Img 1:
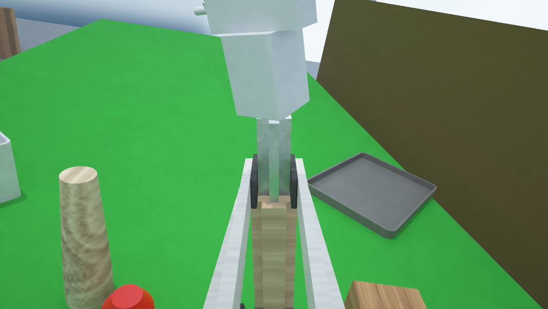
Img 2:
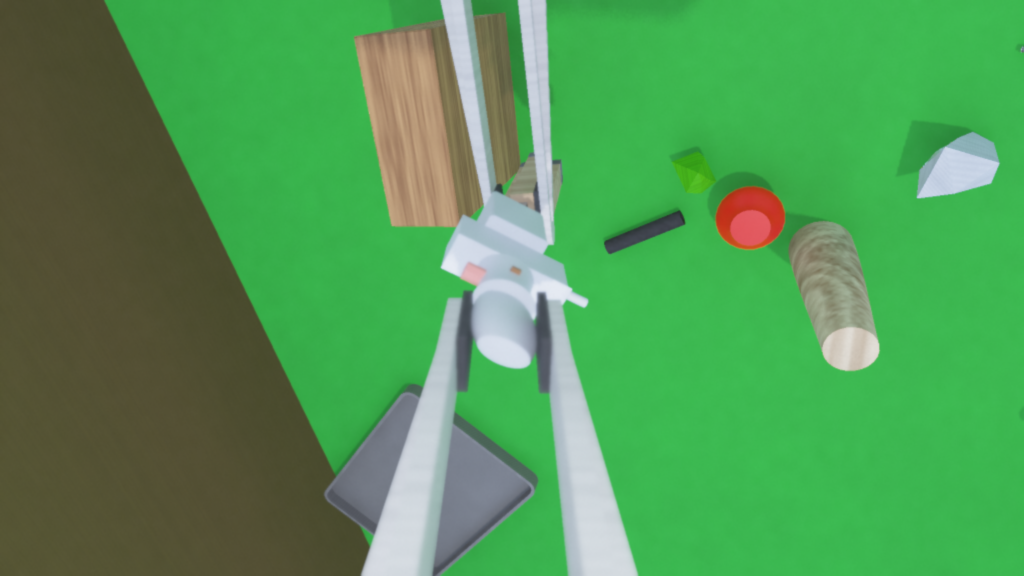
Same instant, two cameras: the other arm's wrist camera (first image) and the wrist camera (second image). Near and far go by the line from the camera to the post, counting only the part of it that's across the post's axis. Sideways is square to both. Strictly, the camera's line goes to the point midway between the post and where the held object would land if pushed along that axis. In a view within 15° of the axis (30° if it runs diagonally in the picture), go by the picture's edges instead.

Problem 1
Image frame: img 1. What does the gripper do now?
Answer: Tilt the grasped part's rear end 8° to the right, pivoting on its leading end. Roll it 34° anticlockwise, as seen from its rear end. Shift the grasped part 9.0 mm further from the camera. Then guide it straight on.
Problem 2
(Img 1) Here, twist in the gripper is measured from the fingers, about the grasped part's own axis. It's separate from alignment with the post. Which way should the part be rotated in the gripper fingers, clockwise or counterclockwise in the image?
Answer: Counterclockwise
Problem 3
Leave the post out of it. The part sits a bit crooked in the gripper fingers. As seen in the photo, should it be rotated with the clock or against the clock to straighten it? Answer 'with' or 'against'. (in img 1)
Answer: against
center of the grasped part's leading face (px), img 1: (273, 108)
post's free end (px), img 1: (274, 116)
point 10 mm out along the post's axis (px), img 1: (274, 86)
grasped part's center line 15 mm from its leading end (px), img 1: (265, 54)
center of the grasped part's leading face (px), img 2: (505, 227)
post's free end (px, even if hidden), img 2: (512, 249)
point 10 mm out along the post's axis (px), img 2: (507, 262)
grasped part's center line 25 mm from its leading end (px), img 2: (505, 260)
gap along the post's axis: 6.3 mm
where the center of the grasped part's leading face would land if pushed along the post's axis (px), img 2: (509, 220)
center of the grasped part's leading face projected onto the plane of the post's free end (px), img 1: (273, 128)
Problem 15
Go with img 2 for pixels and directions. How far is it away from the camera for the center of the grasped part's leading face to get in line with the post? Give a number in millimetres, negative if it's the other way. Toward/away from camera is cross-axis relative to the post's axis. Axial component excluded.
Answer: +8.0
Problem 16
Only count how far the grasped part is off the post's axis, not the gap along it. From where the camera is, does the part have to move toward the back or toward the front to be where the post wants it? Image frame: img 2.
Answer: back
